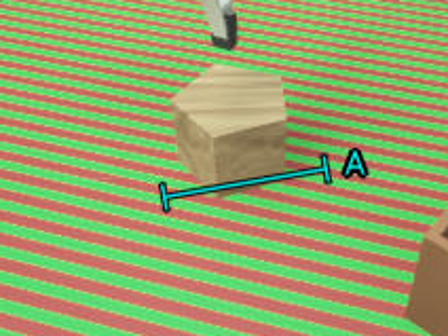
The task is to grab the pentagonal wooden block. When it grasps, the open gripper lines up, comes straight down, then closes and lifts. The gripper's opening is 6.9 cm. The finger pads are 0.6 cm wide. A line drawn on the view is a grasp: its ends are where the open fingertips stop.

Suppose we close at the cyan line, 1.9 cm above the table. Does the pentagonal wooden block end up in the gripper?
No.
